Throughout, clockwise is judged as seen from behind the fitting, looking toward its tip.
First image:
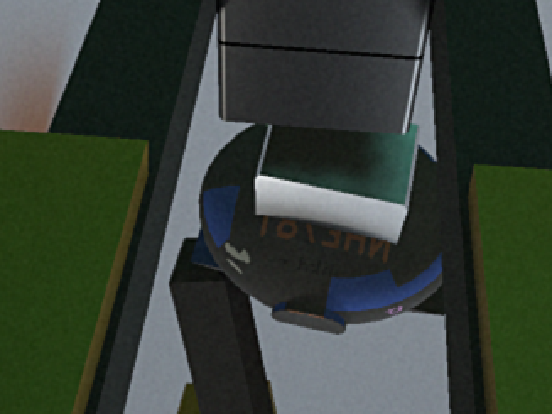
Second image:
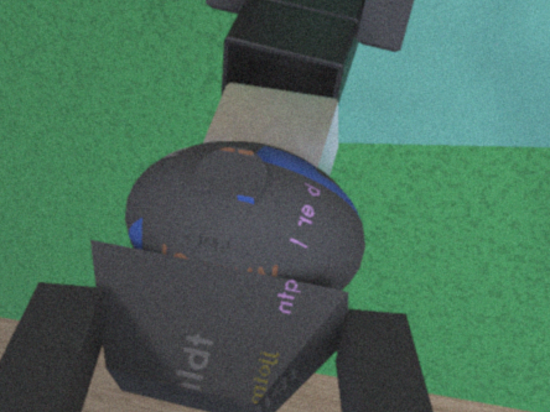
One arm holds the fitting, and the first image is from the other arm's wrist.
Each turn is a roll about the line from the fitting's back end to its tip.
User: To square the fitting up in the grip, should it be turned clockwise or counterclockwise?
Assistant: Clockwise
